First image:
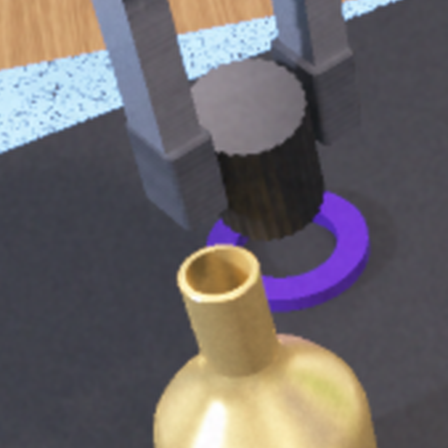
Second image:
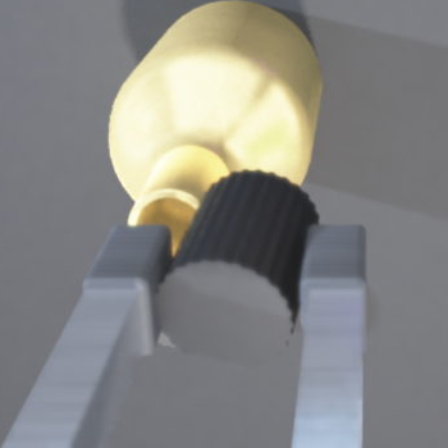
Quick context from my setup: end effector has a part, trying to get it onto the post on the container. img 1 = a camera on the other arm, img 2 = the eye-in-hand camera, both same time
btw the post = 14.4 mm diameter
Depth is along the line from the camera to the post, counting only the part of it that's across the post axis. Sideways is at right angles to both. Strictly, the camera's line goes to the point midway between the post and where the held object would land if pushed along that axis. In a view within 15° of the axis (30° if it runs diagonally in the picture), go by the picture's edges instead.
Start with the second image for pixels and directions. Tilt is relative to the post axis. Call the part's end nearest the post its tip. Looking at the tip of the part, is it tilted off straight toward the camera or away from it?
Toward
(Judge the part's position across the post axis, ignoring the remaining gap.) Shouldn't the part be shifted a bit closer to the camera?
No
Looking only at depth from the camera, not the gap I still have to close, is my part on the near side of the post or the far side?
It's on the near side.
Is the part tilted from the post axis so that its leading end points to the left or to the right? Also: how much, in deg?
right, 3°
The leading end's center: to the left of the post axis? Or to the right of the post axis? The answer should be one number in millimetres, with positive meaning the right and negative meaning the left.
13.5
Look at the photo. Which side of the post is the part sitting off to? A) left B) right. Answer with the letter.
B
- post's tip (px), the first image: (218, 272)
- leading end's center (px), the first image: (269, 194)
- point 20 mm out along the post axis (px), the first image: (191, 181)
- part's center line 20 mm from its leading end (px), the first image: (248, 116)
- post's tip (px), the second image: (170, 228)
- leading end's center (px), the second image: (259, 220)
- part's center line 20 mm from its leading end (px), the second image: (227, 304)
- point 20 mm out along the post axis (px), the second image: (141, 292)
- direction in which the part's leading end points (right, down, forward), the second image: [0.12, -0.45, 0.89]
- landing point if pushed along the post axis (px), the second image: (263, 206)
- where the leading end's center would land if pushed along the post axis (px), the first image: (274, 216)
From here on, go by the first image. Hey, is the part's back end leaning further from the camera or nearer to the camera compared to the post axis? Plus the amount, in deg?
nearer, 12°
